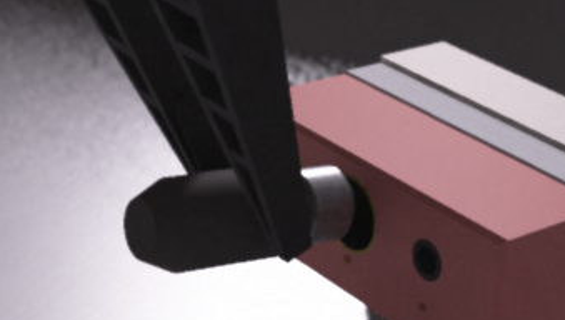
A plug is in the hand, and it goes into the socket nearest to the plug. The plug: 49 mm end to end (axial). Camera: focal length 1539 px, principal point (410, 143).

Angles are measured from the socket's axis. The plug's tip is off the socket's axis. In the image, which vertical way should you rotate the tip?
Up
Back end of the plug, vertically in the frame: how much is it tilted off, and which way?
7°, up
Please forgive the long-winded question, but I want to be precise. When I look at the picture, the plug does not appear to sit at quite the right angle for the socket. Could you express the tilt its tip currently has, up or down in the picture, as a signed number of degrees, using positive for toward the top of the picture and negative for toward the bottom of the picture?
-7°
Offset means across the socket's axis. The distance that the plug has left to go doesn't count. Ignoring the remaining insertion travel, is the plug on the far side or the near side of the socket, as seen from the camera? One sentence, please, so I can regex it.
It is on the near side.
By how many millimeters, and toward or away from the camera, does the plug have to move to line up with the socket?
2.1 mm away from the camera.
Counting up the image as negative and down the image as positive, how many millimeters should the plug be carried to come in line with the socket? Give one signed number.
+3.3 mm
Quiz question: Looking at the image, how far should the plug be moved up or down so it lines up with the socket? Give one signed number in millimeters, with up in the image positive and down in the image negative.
-3.3 mm
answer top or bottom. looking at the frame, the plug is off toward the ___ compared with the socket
top
